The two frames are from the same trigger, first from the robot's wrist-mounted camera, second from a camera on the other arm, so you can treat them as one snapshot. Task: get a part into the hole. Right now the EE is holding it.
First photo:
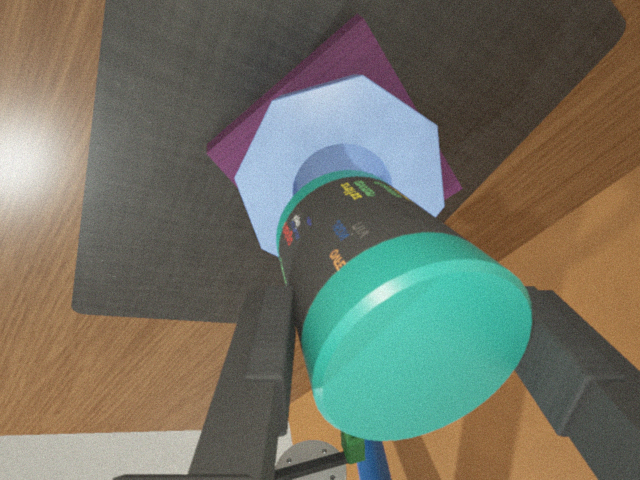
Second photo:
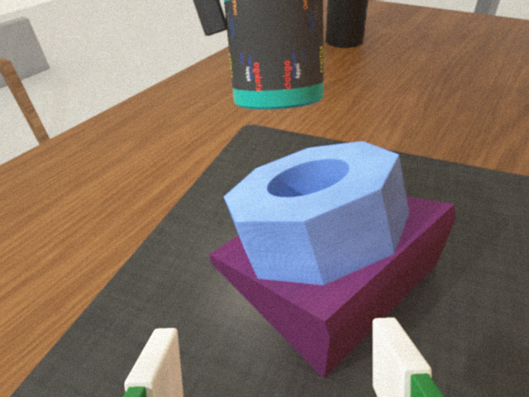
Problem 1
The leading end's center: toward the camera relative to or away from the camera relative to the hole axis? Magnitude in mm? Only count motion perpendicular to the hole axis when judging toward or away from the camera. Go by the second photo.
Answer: away, 1.9 mm

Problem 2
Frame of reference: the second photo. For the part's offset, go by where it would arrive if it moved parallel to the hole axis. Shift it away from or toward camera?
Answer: Toward

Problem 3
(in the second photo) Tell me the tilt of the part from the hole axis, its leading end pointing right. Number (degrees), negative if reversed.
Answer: -13

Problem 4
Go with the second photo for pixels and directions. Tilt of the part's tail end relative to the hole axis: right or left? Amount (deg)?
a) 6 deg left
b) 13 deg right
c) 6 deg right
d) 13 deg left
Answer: b

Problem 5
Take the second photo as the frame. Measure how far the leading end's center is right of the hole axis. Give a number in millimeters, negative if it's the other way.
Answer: -4.4

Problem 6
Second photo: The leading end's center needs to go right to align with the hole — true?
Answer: yes
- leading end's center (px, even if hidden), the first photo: [341, 233]
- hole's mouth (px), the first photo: [342, 194]
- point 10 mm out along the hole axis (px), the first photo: [343, 200]
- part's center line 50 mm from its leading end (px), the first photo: [384, 297]
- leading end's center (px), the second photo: [278, 101]
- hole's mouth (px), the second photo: [307, 176]
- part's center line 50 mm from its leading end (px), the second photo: [274, 22]
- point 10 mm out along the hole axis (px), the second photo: [303, 164]
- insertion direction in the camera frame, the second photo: [0.30, 0.87, 0.39]
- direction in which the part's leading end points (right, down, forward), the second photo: [0.07, 0.91, 0.40]
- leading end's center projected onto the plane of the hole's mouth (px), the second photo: [301, 177]
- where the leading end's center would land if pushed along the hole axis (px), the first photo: [335, 191]
